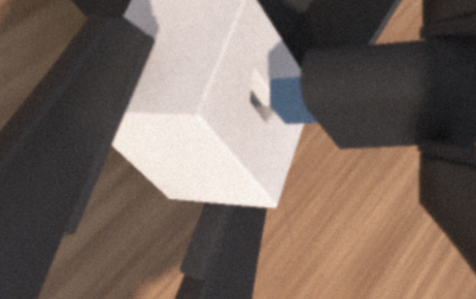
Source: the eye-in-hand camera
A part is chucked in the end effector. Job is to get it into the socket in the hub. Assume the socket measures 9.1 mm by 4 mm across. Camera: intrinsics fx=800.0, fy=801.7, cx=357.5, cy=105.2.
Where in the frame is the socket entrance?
(263, 100)

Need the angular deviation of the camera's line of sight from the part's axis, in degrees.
64.0°

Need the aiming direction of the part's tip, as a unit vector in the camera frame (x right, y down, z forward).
[-0.94, 0.06, 0.35]

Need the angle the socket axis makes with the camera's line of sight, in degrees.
59.5°

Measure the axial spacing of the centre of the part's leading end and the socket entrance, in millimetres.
4.8 mm

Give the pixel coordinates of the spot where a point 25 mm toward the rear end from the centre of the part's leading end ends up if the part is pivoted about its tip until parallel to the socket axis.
(454, 109)

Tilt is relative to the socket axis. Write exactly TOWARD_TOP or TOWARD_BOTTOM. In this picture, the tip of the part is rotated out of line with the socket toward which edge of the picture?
TOWARD_BOTTOM

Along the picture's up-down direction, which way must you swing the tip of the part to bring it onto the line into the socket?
Upward

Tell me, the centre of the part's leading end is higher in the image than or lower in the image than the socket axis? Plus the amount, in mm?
Lower, 0.5 mm

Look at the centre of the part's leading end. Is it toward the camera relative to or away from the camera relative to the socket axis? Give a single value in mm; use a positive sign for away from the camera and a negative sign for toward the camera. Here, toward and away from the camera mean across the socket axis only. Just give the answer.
-3.9

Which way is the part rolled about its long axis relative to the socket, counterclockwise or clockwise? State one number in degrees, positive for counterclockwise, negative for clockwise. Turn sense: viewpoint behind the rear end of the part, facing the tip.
5.7

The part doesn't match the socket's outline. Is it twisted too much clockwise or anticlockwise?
anticlockwise

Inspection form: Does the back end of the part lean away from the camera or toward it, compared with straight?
The back end leans 3.3° away from the camera.

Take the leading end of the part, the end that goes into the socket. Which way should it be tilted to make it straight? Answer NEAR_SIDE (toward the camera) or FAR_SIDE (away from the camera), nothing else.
FAR_SIDE

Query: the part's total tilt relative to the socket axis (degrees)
5.9°
